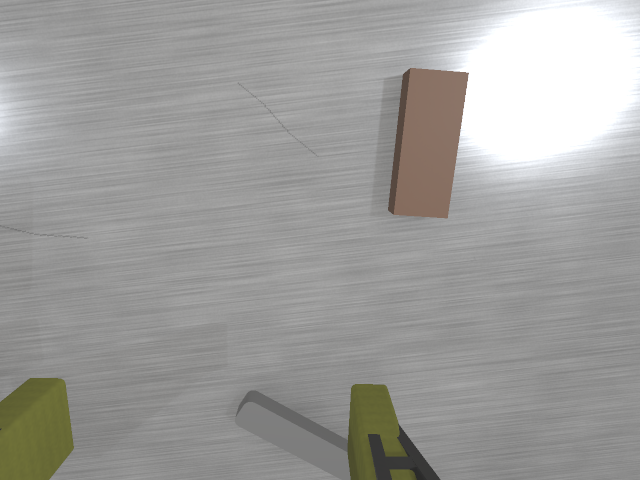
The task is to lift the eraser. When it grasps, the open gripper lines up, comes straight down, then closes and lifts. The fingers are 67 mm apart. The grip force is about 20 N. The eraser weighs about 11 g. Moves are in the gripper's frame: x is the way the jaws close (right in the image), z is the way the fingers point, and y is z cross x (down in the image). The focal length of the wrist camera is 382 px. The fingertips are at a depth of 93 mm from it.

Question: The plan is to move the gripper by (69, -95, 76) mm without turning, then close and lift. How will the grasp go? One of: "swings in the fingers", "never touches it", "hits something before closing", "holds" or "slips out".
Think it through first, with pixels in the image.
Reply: Open fingertips: (347, 67) and (519, 74)
Their height above the table: 3 mm
Way in: clear.
The fingers overlap it by 9 mm from their tips.
Width at the pads: 21 mm
Once gripped, the pads press on it head-on.
Weight: about 11 g
Center of mass: (425, 146), 25 mm horizontally from the middle of where it's gripped
The pads can hold that.
Answer: holds

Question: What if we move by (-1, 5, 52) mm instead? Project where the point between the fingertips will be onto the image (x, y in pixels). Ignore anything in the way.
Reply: (243, 334)

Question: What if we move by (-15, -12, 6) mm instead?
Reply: (153, 359)

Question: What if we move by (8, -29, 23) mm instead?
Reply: (256, 272)

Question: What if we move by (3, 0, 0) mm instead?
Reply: (224, 417)

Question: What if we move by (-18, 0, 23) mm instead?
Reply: (169, 364)

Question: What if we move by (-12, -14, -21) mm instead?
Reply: (112, 428)
